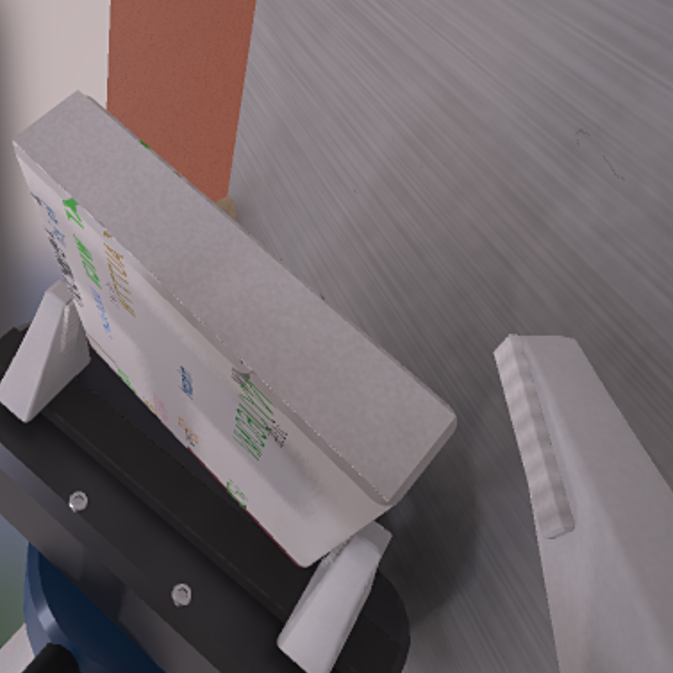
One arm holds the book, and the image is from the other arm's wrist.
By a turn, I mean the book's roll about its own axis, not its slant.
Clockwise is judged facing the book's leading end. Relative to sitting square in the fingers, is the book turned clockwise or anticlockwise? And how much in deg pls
8° clockwise

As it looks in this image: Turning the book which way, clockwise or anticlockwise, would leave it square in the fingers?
anticlockwise
